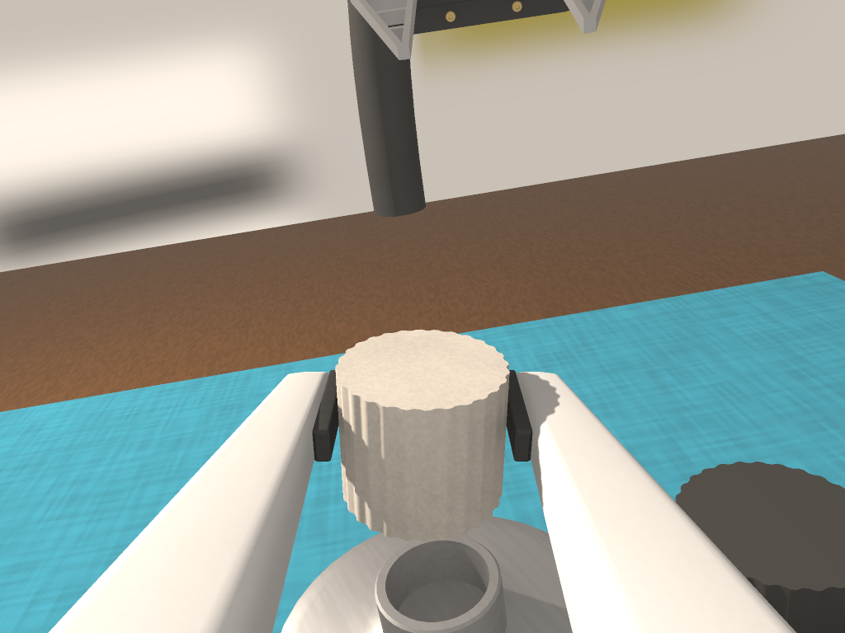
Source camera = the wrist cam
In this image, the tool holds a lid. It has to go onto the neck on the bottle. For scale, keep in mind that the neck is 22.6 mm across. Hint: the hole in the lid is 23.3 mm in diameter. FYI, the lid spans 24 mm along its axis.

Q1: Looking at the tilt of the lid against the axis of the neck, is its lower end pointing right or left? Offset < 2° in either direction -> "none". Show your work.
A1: Lower end at (422, 485)
20 mm back along its center line: (422, 385)
If it were straight, that would be at (405, 385)
The difference has a component of 17.2 px right
At about 6.14 px/mm, that's 17.2 / 6.14 = 2.8 mm
Its upper end leans asin(2.8 / 20) = 8° that way, so its lower end points left
Answer: Left
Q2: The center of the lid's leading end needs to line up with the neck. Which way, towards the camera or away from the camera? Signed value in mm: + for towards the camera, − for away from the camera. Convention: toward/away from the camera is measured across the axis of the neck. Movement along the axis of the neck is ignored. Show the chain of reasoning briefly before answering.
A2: Lower end at (422, 485), neck at (437, 578)
Gap along the axis ≈ 15.8 mm
Pushed straight on, it lands at (434, 554)
Its miss has a component of 24.1 px away from the camera
Scale that way ≈ 4.13 px/mm
Offset = 24.1 / 4.13 = 5.8 mm
Answer: +5.8
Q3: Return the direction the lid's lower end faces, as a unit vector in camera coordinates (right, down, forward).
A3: [0.00, 0.92, 0.39]
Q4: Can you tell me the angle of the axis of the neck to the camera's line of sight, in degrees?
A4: 45°
